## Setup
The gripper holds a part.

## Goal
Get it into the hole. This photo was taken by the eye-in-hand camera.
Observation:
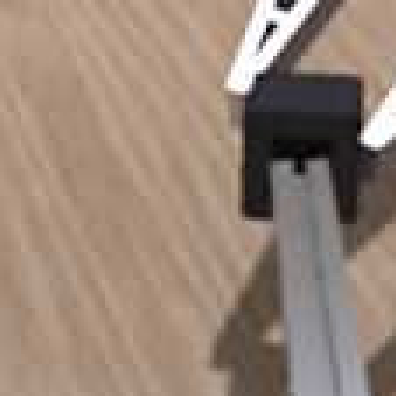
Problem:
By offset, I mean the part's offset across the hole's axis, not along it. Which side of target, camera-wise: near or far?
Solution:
Near.

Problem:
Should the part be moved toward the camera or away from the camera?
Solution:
away from the camera

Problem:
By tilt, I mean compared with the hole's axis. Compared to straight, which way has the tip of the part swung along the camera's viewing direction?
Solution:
Toward the camera

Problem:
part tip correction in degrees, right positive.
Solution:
6

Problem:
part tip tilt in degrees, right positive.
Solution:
-6
